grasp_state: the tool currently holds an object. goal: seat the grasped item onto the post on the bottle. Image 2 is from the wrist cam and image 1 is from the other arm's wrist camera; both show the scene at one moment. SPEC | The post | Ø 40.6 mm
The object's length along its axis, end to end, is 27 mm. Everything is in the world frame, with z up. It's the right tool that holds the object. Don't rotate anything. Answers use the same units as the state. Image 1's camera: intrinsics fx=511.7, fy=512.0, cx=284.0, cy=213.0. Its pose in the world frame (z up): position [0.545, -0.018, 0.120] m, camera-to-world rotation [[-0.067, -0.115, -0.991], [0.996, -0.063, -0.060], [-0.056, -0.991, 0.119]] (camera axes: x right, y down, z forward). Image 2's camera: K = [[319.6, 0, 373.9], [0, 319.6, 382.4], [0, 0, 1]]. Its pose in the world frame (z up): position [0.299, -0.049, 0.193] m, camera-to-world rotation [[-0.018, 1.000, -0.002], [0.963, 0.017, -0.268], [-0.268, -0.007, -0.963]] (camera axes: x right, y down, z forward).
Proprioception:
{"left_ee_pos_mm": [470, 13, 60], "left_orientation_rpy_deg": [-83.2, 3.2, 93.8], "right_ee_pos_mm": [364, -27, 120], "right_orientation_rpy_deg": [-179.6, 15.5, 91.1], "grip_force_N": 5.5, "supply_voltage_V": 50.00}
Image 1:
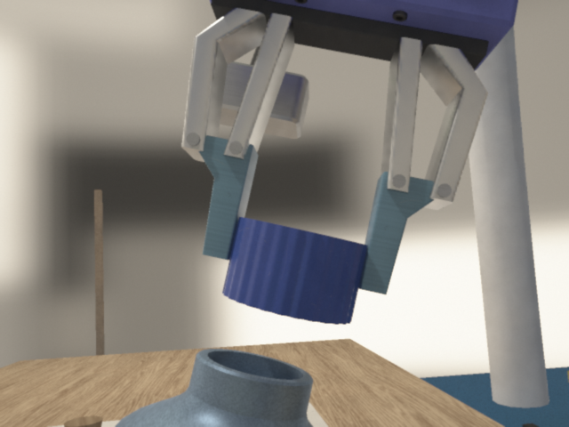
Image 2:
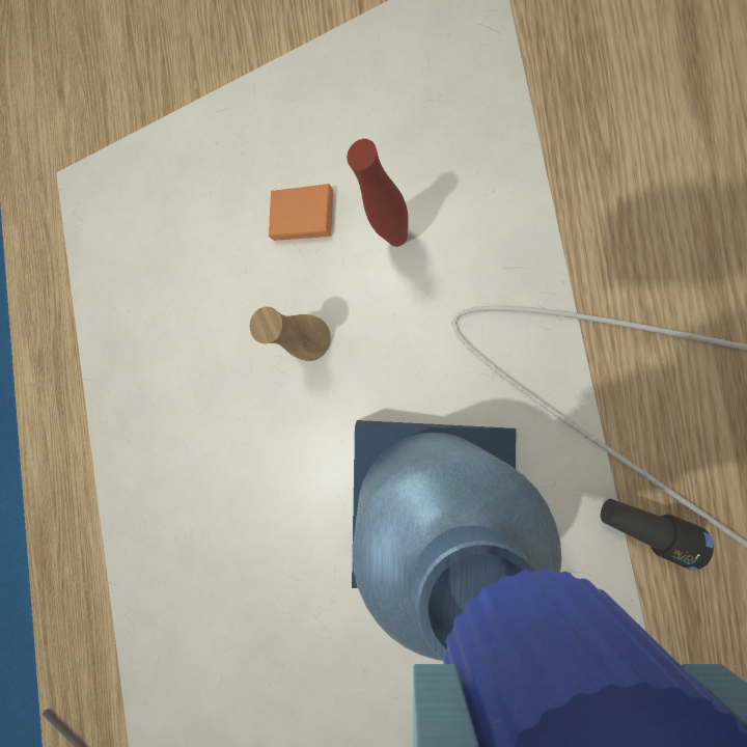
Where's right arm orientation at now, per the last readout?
[-179.6, 15.5, 91.1]

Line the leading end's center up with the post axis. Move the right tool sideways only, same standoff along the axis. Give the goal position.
[366, -33, 122]
